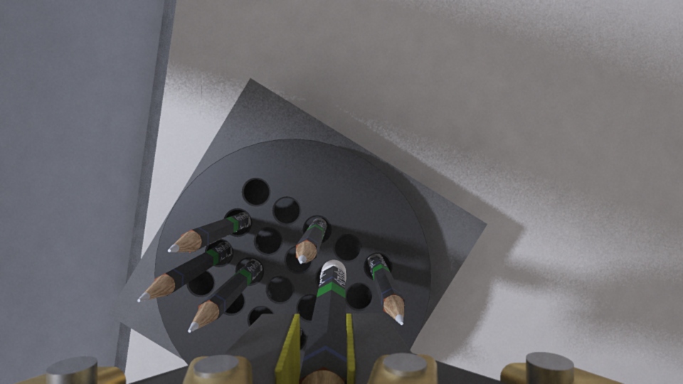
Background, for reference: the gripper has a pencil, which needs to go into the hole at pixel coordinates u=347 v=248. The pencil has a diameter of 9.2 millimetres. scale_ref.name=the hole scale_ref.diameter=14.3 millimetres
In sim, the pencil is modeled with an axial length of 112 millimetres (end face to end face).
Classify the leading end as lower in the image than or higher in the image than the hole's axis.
Higher
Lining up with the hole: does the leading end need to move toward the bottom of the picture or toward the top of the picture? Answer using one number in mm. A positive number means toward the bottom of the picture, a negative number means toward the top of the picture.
+3
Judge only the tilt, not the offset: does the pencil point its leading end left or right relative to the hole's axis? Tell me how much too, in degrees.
0.0°
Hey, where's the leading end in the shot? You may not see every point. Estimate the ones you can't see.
(333, 271)
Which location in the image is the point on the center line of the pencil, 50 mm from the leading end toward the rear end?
(330, 313)
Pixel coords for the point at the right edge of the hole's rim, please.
(360, 248)
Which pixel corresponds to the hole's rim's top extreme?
(347, 235)
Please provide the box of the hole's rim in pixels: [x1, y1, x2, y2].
[334, 235, 360, 260]
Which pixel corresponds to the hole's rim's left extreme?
(334, 248)
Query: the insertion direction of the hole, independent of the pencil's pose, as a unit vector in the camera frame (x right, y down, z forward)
[0.00, -0.03, 1.00]
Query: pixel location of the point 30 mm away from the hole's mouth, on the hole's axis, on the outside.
(348, 258)
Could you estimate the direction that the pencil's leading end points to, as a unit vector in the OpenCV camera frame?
[0.00, -0.03, 1.00]
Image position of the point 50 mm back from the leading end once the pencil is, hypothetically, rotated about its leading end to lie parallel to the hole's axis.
(330, 312)
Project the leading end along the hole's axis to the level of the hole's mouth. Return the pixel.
(336, 242)
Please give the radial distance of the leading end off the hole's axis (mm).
7 mm
